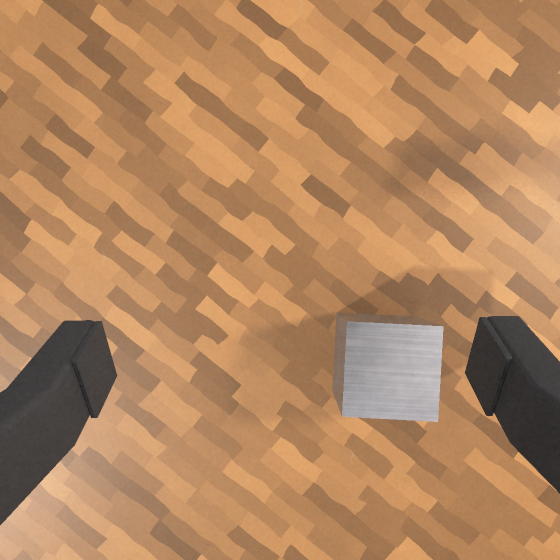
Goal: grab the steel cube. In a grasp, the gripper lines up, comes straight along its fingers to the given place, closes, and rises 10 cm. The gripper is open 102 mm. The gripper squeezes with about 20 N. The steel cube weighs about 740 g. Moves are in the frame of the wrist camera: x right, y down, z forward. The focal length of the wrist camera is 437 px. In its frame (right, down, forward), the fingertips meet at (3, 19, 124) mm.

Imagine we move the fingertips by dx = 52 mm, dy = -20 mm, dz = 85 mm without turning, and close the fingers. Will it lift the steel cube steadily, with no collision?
No

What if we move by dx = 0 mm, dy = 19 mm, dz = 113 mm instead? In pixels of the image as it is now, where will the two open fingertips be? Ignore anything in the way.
(191, 350) and (379, 348)

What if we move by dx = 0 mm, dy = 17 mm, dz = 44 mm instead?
(154, 375) and (420, 373)

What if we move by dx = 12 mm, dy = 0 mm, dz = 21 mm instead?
(171, 338) and (479, 336)
